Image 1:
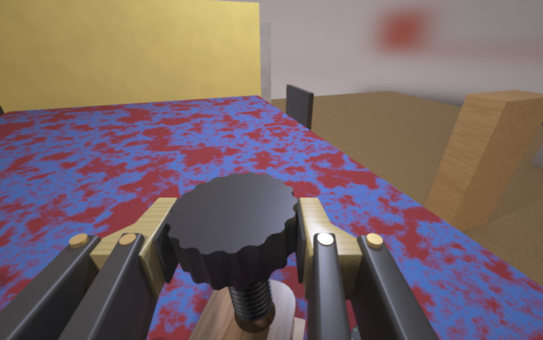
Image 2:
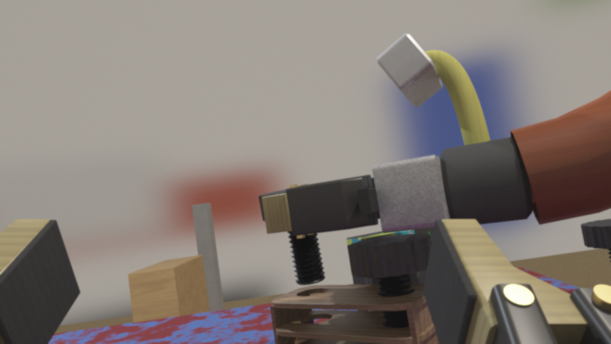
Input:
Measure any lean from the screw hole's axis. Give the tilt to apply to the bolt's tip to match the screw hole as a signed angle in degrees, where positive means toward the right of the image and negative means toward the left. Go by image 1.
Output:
-5°
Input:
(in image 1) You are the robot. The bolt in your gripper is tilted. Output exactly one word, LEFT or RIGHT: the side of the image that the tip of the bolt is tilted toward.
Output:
RIGHT
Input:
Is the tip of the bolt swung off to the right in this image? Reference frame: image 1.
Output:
Yes.
